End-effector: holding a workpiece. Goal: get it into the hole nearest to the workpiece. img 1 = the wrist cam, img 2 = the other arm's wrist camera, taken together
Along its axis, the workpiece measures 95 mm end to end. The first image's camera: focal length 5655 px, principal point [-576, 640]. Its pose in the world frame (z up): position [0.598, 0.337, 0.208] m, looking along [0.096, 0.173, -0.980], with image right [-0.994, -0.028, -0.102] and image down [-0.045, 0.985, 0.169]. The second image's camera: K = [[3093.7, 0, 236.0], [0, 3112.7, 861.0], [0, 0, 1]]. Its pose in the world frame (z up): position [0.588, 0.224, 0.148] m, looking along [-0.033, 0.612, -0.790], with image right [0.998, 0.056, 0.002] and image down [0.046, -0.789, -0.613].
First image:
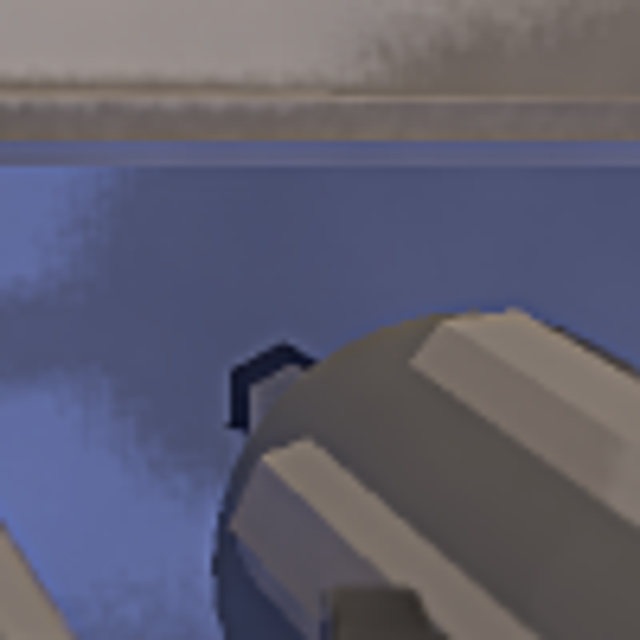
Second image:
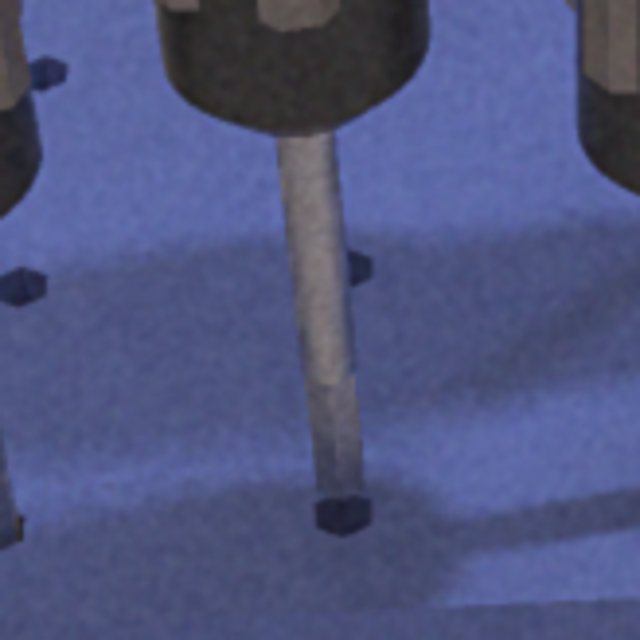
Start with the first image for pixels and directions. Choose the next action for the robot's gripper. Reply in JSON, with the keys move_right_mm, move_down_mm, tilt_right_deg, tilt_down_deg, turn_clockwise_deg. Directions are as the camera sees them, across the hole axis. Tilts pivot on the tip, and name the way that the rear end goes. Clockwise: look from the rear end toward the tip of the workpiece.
{"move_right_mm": 0.1, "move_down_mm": -0.1, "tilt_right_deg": 0, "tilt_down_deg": 0, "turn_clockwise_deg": 0}
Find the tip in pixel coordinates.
[290, 412]
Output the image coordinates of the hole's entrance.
[281, 400]
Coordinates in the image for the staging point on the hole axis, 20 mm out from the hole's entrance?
[370, 479]
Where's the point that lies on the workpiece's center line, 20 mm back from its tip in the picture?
[385, 494]
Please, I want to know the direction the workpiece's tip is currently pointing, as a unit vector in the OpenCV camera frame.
[0.00, -0.17, 0.99]
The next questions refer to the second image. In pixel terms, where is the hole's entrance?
[342, 513]
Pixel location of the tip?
[341, 482]
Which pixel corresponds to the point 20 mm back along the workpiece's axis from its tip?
[315, 238]
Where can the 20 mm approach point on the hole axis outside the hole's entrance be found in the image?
[319, 275]
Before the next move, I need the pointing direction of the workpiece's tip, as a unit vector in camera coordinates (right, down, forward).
[0.10, 0.61, 0.78]
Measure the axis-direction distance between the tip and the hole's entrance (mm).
2.8 mm
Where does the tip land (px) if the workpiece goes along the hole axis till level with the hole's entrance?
[344, 513]
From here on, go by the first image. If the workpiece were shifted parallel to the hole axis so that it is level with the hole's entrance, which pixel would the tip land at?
[279, 401]
